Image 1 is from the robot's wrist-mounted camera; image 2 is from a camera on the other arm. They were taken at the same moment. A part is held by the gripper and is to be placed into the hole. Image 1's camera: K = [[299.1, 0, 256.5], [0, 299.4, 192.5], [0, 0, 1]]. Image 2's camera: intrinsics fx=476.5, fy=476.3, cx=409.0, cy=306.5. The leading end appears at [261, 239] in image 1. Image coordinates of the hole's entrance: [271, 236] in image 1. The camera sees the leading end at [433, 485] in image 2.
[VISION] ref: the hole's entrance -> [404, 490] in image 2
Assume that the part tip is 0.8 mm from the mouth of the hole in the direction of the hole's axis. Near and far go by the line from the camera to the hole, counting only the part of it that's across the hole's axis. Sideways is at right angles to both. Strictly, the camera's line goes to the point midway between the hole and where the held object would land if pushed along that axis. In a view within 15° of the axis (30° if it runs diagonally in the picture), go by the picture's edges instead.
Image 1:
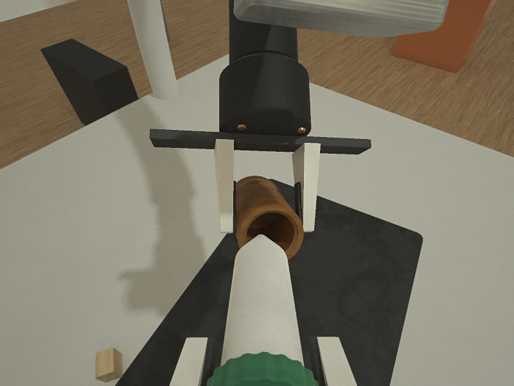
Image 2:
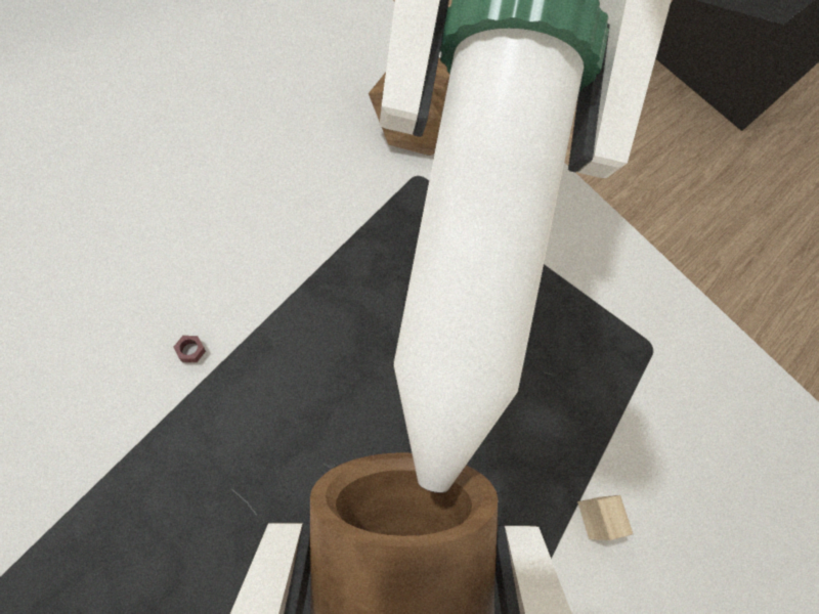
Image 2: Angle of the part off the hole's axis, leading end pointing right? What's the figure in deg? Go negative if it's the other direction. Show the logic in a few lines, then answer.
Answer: Leading end at [433, 485]
50 mm back along its center line: [480, 246]
If it were straight, that would be at [438, 240]
The difference has a component of 43.9 px right
At about 5.03 px/mm, that's 43.9 / 5.03 = 8.7 mm
Its rear end leans asin(8.7 / 50) = 10° that way, so its leading end points left
Final answer: -10

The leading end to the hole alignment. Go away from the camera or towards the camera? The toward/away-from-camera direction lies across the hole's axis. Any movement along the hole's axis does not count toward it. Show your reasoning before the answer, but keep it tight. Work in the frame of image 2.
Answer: Image 2: leading end at [433, 485], hole at [404, 490]
Image 1: leading end at [261, 239], hole at [271, 236]
Let g be the gap along the axis, d the offset away from image 2's camera, and s the offset to the right in image 2
s ≈ 6.0 mm
In image 2 it looks 1.2 mm out along the axis: 0.89 g + 0.46 d - 0.01 s = 1.2
In image 1 it looks -5.8 mm across the axis (right is positive): -0.51 d - 0.86 s = -5.8
Solving: g = 0.8 mm, d = 1.3 mm
Final answer: towards

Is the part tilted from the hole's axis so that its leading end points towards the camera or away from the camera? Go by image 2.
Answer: towards

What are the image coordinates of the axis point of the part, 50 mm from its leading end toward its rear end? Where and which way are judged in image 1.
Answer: [261, 302]

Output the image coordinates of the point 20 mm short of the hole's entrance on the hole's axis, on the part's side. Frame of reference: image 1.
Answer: [280, 254]

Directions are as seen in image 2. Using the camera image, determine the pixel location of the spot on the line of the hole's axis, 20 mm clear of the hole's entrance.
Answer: [405, 395]

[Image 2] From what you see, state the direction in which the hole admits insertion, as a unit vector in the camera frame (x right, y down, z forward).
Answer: [-0.01, 0.99, 0.11]

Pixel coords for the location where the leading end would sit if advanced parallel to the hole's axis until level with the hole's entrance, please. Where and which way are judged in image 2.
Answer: [433, 488]

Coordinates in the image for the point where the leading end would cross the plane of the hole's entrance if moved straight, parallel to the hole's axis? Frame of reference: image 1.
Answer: [260, 238]
